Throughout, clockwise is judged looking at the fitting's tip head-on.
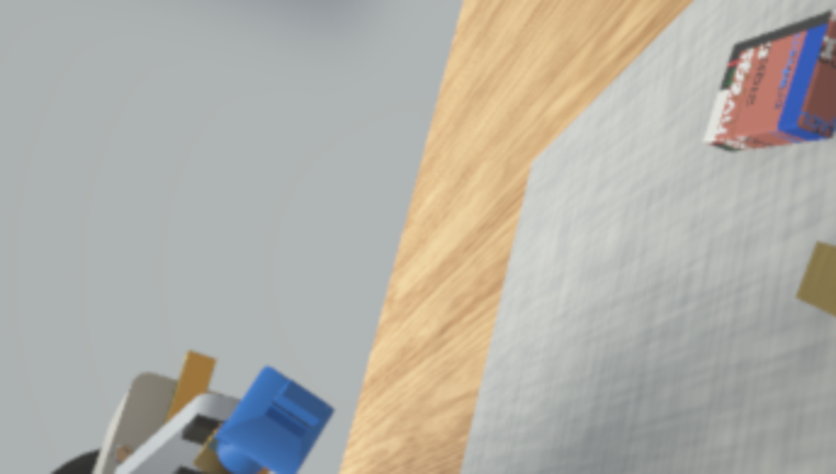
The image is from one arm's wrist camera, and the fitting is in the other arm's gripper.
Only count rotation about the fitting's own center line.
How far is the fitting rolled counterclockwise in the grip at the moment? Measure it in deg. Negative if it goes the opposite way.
-16
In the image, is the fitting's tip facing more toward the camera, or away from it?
toward
